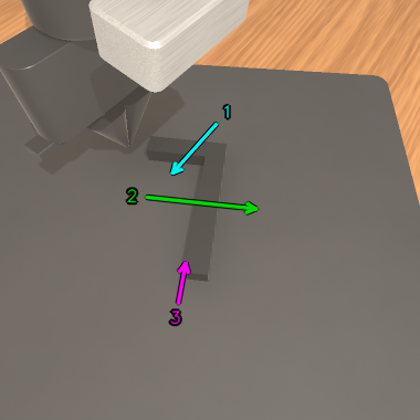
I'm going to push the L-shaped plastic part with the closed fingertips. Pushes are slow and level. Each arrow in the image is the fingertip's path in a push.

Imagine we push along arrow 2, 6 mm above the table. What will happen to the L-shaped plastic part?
It slides, and turns counterclockwise by about 35° (seen from above).
